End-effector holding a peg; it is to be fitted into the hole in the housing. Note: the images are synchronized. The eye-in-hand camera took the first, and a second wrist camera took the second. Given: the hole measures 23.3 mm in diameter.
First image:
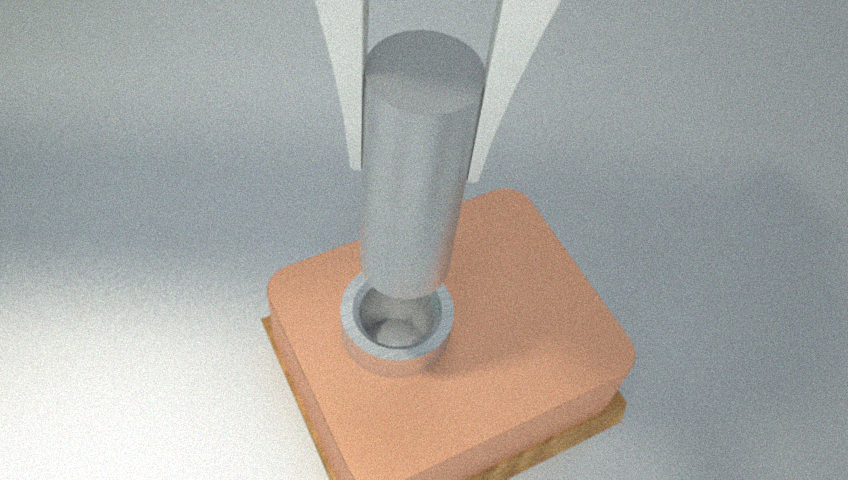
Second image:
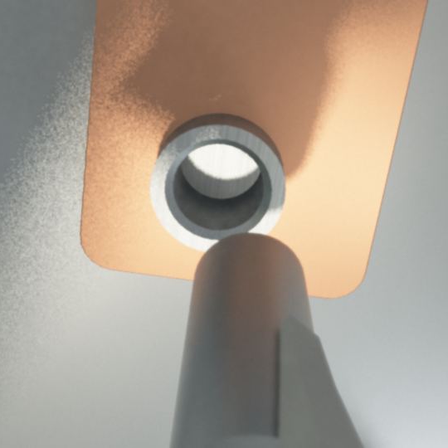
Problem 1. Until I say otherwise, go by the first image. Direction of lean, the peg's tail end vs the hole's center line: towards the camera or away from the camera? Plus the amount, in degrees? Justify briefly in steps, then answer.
If it were straight, the peg would be seen about 34° from end-on
It's seen about 34° from end-on
Its tail end leans 34 - 34 = 0°
=> 0 deg
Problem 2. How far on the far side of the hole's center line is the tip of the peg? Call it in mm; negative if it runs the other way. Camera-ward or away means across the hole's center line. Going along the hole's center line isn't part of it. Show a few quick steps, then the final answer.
The first image: tip at (405, 260), hole at (397, 309)
The second image: tip at (249, 283), hole at (218, 191)
Let g be the gap along the axis, d the offset away from the first image's camera, and s the offset to the right in the first image
s ≈ 0.6 mm
In the first image it looks 12.6 mm out along the axis: 0.5 g + 0.86 d = 12.6
In the second image it looks 18.4 mm out along the axis: 0.34 g - 0.52 d - 0.78 s = 18.4
Solving: g = 41.2 mm, d = -9.3 mm
=> -9.3
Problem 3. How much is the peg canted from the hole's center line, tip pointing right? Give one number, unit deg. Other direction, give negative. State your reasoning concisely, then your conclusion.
Tip at (405, 260)
50 mm back along its center line: (419, 124)
If it were straight, that would be at (419, 124)
The difference has a component of 0.0 px right
At about 4.9 px/mm, that's 0.0 / 4.9 = 0.0 mm
Its tail end leans asin(0.0 / 50) = 0° that way
=> 0
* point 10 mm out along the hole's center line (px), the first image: (399, 292)
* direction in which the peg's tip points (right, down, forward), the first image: [-0.09, 0.58, 0.81]
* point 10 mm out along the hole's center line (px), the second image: (216, 204)
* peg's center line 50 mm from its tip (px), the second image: (251, 436)
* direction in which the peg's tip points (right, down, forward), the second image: [-0.01, -0.37, 0.93]
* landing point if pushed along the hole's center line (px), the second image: (248, 211)
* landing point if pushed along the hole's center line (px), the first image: (396, 337)
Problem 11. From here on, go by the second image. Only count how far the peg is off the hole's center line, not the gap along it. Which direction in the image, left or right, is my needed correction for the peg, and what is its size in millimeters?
Left, 8.0 mm
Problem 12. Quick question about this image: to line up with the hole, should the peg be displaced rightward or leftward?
It should be displaced leftward.
